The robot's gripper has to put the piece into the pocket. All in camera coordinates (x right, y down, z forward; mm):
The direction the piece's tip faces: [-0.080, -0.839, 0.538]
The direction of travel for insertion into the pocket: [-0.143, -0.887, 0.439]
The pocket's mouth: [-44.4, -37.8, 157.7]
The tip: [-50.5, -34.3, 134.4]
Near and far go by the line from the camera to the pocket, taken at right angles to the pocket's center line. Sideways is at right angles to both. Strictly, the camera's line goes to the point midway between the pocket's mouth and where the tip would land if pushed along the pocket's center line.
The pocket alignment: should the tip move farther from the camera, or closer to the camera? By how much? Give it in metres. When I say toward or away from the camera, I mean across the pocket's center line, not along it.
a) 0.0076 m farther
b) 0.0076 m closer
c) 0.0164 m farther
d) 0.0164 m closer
c
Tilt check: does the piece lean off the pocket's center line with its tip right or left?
right
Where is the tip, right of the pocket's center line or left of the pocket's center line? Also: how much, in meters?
0.0129 m left
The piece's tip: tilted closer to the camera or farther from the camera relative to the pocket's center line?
farther
